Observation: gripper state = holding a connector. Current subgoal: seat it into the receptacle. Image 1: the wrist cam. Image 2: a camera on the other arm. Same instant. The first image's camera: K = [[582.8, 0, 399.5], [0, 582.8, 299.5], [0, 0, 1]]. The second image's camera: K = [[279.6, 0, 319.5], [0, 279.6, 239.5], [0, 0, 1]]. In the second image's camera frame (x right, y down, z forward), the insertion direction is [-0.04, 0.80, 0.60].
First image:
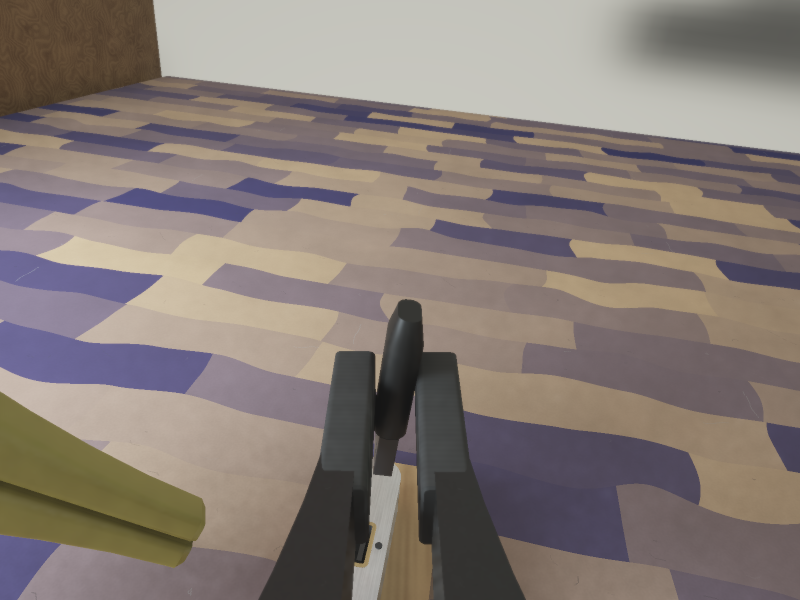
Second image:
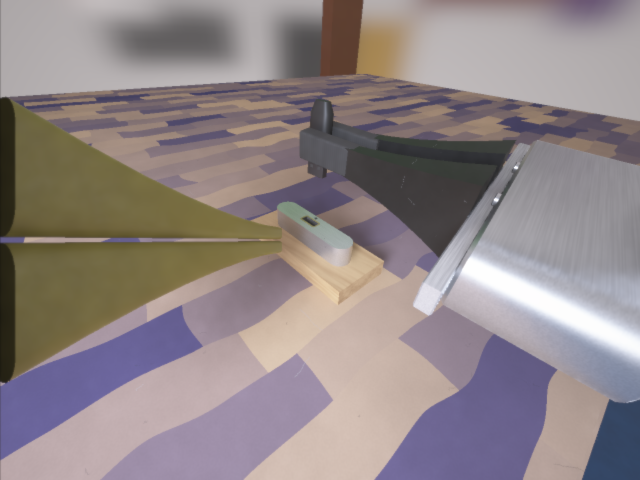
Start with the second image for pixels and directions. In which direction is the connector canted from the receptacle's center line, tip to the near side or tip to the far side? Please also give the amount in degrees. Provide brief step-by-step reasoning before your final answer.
If it were straight, the connector would be seen about 66° from end-on
It's seen about 69° from end-on
Its upper end leans 69 - 66 = 3° to the far side, so its tip points to the near side
=> Near side, 3 deg

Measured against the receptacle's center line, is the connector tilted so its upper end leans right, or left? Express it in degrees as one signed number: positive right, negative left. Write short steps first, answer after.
Tip at (316, 175)
30 mm back along its center line: (321, 124)
If it were straight, that would be at (318, 124)
The difference has a component of 2.8 px right
At about 1.78 px/mm, that's 2.8 / 1.78 = 1.6 mm
Its upper end leans asin(1.6 / 30) = 3° that way, so its tip points left
=> 3

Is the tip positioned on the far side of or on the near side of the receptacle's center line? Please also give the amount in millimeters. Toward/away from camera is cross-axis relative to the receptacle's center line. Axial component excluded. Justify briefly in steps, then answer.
The second image: tip at (316, 175), receptacle at (310, 221)
The first image: tip at (382, 457), receptacle at (359, 542)
Let g be the gap along the axis, d the offset away from the second image's camera, and s the offset to the right in the second image
s ≈ 3.4 mm
In the second image it looks 28.8 mm out along the axis: 0.84 g + 0.55 d - 0.01 s = 28.8
In the first image it looks 4.3 mm across the axis (right is positive): 0.78 d + 0.63 s = 4.3
Solving: g = 32.5 mm, d = 2.8 mm
=> Far side, 2.8 mm

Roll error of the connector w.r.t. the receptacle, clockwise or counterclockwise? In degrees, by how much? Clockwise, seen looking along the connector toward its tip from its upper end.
Counterclockwise, 9 deg

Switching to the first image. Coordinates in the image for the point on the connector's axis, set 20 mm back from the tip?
(394, 393)

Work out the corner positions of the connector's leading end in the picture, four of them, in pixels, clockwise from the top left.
(374, 439), (392, 441), (391, 477), (372, 475)

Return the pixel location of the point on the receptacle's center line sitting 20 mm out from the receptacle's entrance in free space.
(363, 490)

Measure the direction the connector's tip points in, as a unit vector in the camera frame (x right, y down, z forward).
[-0.15, 0.86, 0.49]

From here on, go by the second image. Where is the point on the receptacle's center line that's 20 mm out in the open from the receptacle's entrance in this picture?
(310, 195)

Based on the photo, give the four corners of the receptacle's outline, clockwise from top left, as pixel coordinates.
(301, 218), (306, 216), (318, 223), (313, 226)

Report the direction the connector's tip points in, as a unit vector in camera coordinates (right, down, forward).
[-0.09, 0.82, 0.56]

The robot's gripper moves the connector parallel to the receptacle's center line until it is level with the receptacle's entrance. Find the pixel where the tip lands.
(315, 219)

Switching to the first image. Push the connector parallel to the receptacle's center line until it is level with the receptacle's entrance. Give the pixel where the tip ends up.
(375, 546)

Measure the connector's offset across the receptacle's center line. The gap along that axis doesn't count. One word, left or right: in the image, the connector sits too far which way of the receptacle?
right

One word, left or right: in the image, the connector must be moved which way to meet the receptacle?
left
